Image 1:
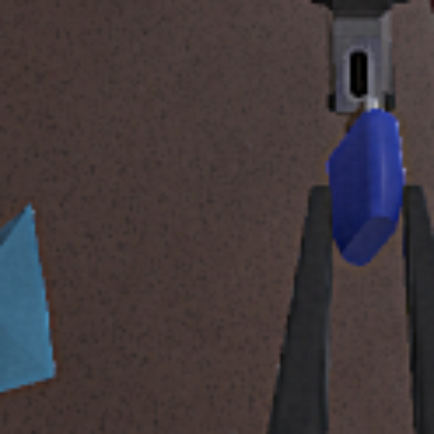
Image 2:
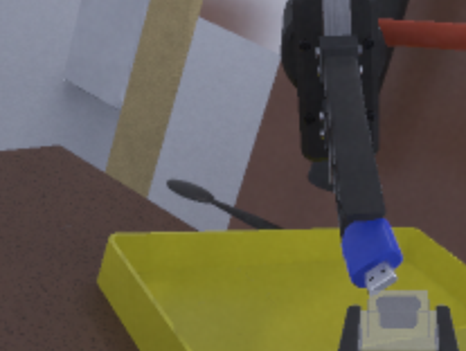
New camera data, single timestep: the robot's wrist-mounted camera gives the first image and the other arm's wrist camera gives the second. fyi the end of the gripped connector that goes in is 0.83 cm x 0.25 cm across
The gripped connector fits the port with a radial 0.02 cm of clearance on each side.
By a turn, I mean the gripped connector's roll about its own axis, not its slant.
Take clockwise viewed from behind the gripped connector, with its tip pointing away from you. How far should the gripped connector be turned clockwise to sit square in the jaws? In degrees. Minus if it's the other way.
-32
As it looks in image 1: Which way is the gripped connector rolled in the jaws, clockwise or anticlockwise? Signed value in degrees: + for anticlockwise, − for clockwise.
-32
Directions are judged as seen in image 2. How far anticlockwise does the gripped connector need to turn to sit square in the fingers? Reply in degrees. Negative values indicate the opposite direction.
-32
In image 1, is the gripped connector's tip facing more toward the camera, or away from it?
Away
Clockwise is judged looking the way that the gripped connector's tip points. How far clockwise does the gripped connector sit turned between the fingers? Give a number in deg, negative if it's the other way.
32
